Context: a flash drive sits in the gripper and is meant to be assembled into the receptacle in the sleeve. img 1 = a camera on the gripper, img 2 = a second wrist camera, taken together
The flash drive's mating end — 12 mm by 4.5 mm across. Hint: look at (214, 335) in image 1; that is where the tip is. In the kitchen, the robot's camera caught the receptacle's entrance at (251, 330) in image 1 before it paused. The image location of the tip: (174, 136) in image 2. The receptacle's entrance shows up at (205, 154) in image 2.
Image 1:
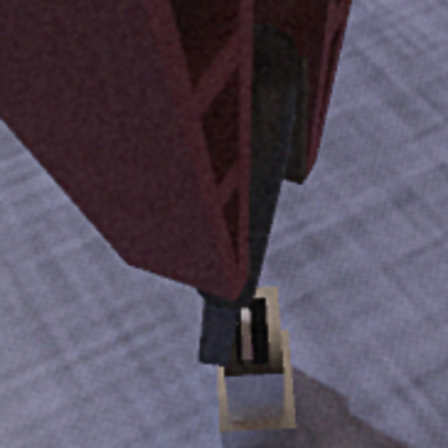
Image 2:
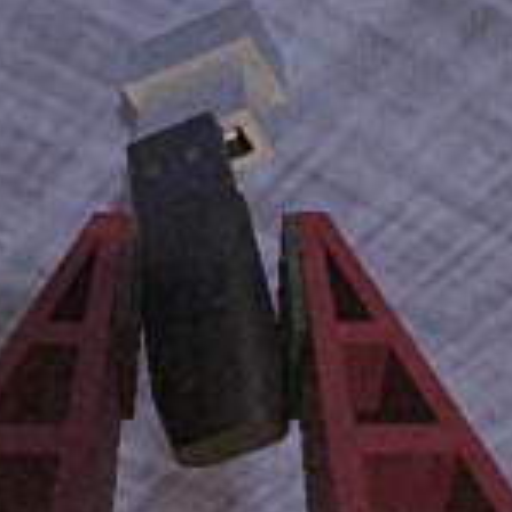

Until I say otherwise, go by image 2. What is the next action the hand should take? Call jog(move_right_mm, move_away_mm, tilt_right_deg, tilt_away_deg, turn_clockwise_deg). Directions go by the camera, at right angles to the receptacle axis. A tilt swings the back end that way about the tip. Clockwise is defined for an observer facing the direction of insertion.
jog(4.1, 4.1, -11, -9, -5)

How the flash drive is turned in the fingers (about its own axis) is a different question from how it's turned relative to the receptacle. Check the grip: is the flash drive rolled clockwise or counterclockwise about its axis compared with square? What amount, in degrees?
Counterclockwise, 22 degrees
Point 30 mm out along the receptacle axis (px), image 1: (238, 147)
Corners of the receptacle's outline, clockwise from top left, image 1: (233, 298), (265, 296), (270, 363), (236, 365)
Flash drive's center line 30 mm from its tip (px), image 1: (249, 138)
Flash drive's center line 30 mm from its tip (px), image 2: (216, 362)
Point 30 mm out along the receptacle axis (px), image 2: (203, 355)
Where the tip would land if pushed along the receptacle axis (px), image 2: (174, 130)
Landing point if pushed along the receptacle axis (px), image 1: (215, 340)
